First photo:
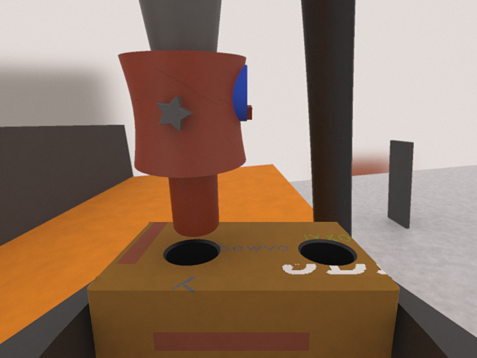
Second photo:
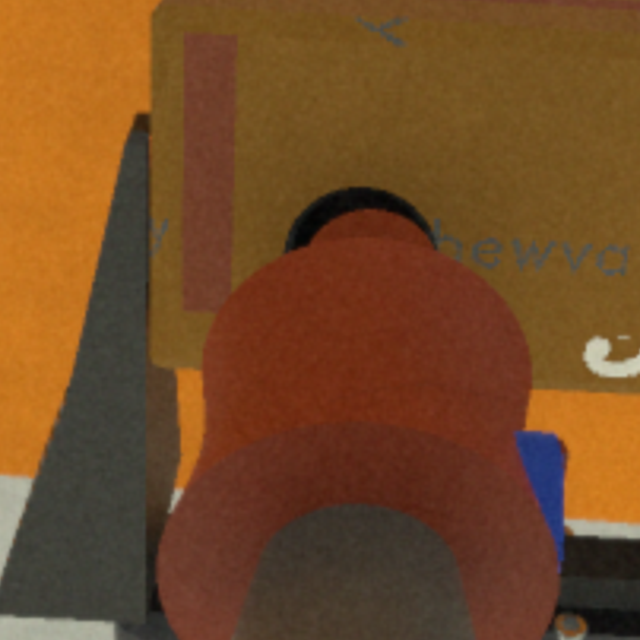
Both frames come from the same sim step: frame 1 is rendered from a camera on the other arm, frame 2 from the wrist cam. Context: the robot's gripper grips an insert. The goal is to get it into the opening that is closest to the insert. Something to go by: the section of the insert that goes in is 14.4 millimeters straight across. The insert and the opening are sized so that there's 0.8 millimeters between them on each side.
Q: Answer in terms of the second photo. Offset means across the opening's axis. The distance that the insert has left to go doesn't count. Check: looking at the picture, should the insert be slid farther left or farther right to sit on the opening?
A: Farther left
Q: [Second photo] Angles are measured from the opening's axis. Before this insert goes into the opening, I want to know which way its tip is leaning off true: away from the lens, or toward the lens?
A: Toward the lens
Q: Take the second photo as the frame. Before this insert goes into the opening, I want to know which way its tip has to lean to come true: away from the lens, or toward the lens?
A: Away from the lens
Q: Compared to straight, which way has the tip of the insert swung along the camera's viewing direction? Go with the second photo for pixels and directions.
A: Toward the camera
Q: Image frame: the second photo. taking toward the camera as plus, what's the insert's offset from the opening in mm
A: +2.6 mm
